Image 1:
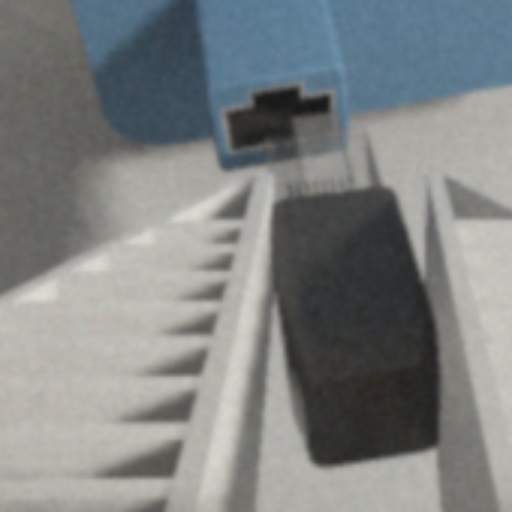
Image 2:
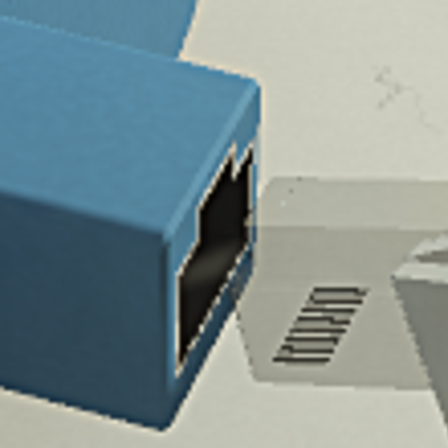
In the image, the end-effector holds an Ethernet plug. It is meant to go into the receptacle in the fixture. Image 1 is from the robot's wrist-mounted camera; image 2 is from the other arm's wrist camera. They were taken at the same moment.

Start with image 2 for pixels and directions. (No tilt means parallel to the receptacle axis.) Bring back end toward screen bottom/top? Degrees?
Toward screen bottom, 11.4°
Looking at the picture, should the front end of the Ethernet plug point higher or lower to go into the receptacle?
higher
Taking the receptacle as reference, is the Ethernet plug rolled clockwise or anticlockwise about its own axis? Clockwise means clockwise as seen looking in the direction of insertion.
Clockwise
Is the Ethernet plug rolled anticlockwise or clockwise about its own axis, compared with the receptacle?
Clockwise
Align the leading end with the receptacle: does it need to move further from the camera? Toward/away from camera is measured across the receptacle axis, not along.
No
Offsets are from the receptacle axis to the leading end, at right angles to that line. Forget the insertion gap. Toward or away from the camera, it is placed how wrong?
Too far away from the camera
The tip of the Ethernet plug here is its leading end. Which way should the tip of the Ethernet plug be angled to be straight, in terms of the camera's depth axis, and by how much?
Toward the camera, 11.6°
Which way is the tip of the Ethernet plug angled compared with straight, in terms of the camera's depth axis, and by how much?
Away from the camera, 11.6°
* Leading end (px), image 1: (316, 154)
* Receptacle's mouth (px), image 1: (280, 122)
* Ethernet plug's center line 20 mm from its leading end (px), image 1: (340, 264)
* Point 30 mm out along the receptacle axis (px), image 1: (322, 351)
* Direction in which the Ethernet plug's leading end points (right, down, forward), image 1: [-0.18, -0.43, 0.89]
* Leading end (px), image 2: (274, 278)
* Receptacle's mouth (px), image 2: (214, 256)
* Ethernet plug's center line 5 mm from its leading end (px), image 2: (351, 281)
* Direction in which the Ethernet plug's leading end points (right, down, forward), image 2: [-0.93, -0.05, 0.36]
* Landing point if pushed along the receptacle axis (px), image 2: (234, 268)
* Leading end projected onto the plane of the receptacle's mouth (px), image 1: (313, 137)
